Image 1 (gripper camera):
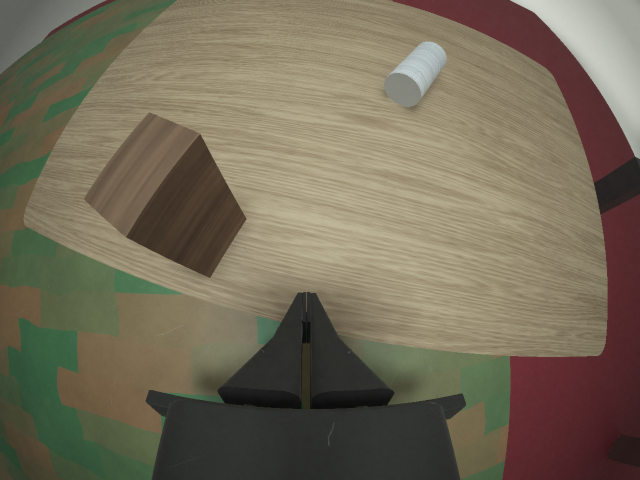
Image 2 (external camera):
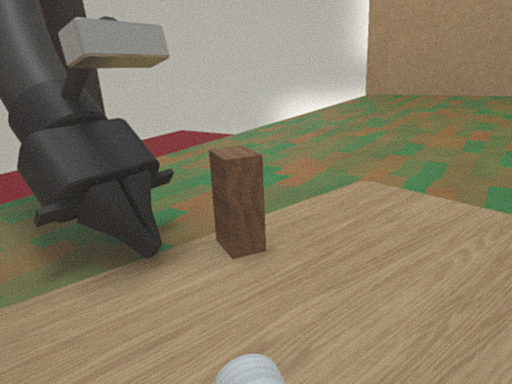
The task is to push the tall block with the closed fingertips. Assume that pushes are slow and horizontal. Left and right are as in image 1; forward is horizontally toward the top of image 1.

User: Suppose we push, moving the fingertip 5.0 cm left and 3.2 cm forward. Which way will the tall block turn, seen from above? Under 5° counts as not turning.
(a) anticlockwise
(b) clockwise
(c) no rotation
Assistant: c
